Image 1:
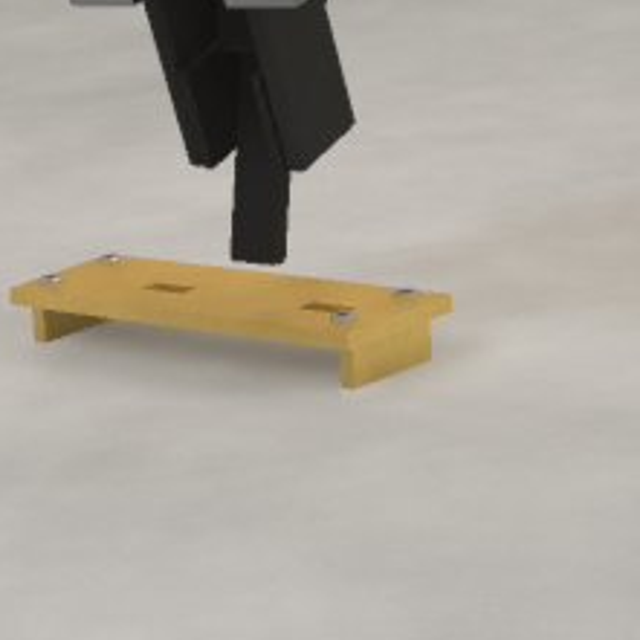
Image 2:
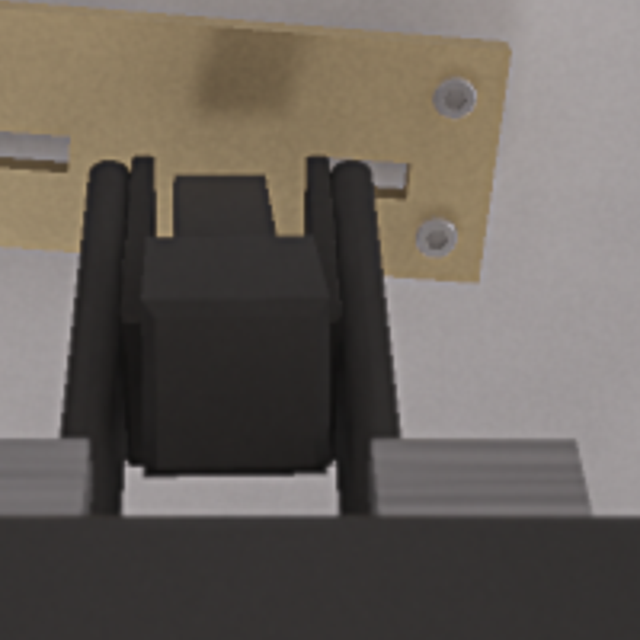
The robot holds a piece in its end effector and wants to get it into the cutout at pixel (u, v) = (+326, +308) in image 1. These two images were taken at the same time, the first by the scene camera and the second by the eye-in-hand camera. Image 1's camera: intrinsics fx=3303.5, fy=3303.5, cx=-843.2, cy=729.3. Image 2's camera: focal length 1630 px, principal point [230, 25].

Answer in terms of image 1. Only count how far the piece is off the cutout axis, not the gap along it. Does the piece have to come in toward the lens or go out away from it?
in
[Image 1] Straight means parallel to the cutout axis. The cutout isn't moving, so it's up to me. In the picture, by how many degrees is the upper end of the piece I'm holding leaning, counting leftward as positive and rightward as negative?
-6°
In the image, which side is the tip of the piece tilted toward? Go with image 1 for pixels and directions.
Left
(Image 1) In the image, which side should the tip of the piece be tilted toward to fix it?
Right
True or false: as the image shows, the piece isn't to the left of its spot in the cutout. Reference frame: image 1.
False
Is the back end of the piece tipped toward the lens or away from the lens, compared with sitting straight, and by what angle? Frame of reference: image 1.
Away from the lens, 5°
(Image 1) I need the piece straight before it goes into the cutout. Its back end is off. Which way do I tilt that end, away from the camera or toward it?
Toward the camera.
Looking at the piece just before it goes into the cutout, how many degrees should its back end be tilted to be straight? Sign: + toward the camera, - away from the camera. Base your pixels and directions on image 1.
+5°
